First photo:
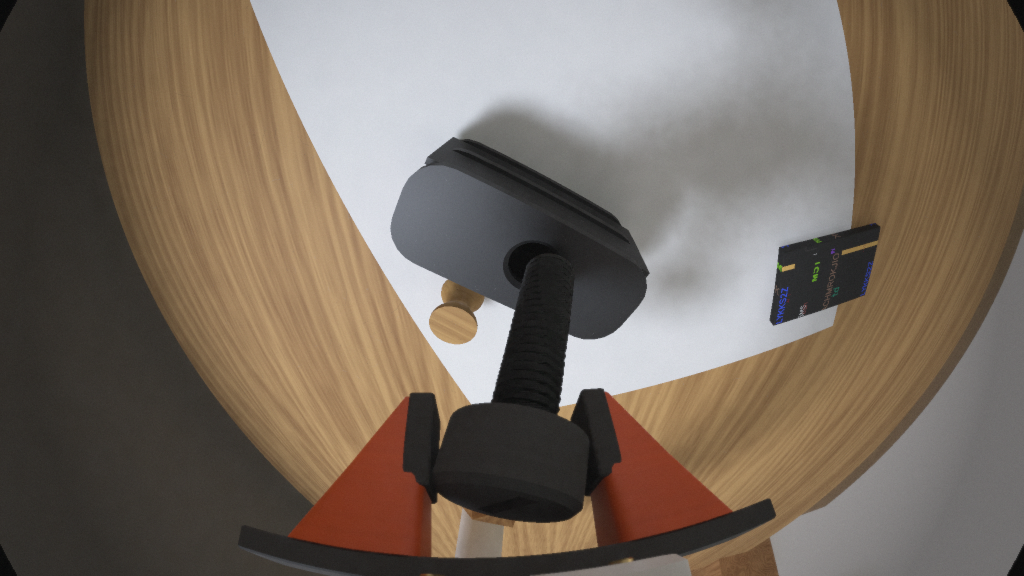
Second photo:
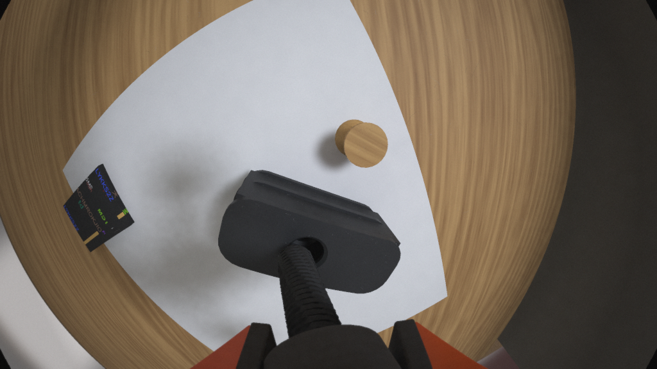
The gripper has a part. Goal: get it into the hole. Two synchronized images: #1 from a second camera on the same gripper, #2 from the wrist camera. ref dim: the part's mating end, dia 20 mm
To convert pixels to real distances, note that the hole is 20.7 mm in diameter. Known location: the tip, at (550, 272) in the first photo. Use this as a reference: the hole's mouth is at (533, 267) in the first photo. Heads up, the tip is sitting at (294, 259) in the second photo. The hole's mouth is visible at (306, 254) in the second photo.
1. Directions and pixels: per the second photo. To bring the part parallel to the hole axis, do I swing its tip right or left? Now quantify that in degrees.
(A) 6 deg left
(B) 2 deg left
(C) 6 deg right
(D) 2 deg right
C
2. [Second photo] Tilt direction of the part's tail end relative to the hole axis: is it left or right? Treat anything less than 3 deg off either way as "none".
right
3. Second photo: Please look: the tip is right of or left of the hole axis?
left
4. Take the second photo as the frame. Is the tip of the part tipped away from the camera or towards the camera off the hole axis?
away
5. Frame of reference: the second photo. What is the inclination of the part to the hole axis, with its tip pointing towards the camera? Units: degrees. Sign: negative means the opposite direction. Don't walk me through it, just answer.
-8
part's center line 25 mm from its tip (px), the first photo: (542, 317)
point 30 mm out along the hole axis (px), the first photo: (531, 312)
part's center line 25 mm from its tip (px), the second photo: (301, 285)
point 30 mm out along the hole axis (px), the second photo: (311, 292)
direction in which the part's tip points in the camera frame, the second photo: [-0.25, -0.18, 0.95]
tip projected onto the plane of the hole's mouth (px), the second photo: (294, 256)
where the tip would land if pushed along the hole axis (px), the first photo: (550, 268)
